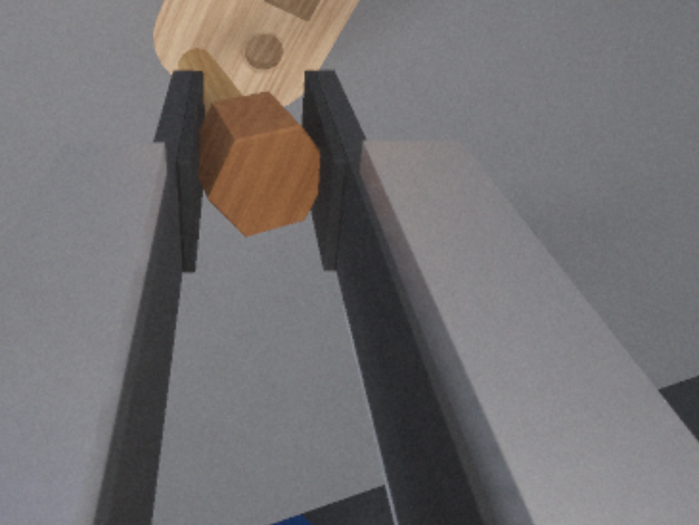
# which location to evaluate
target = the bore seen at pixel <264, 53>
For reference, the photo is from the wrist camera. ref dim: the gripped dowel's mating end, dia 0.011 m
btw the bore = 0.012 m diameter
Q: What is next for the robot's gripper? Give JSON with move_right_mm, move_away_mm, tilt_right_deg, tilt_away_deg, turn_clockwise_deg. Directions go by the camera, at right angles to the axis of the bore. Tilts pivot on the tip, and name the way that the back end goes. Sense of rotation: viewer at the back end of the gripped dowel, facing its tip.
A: {"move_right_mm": 20.4, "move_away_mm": -1.0, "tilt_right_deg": -16, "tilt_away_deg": 4, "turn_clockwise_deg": 0}
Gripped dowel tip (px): (196, 66)
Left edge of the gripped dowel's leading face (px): (177, 67)
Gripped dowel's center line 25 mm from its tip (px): (217, 99)
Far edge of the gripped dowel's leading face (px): (196, 83)
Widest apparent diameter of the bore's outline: 39 px
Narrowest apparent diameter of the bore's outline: 36 px
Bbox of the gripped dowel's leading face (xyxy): [177, 48, 214, 83]
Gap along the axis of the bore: 8.4 mm
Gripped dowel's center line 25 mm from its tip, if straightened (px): (189, 106)
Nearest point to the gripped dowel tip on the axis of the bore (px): (265, 64)
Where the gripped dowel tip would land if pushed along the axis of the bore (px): (198, 55)
